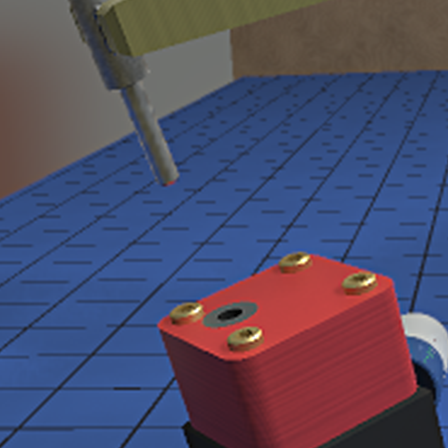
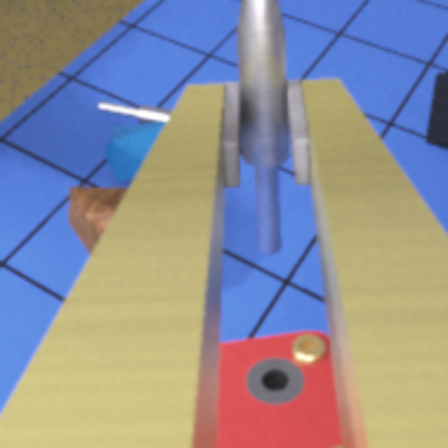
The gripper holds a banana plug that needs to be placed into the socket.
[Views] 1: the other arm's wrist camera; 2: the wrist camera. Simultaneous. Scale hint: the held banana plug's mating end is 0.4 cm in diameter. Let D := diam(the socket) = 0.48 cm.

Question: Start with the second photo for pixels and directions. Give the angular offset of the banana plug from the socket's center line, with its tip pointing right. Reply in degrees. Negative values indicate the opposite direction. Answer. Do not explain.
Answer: 0

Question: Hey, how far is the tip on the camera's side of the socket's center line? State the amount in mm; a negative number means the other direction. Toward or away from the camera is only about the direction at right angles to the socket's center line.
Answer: -3.3

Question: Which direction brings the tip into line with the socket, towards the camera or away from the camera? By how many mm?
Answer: towards, 3.3 mm

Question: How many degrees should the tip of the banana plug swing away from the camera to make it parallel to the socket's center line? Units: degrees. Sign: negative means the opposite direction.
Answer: +5

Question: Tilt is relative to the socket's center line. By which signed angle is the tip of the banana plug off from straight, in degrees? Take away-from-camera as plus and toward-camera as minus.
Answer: -5°
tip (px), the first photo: (169, 182)
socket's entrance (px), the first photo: (230, 314)
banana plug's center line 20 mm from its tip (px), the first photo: (122, 68)
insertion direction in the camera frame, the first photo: [0.23, 0.84, 0.49]
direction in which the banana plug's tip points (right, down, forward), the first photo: [0.30, 0.81, 0.50]
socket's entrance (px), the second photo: (275, 380)
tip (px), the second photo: (269, 250)
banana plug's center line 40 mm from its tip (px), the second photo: (260, 30)
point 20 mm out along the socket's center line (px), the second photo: (271, 292)
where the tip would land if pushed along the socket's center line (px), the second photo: (275, 366)
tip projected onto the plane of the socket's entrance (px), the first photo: (213, 321)

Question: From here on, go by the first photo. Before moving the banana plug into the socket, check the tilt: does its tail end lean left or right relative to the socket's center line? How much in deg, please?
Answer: left, 5°

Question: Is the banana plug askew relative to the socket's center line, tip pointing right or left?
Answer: right
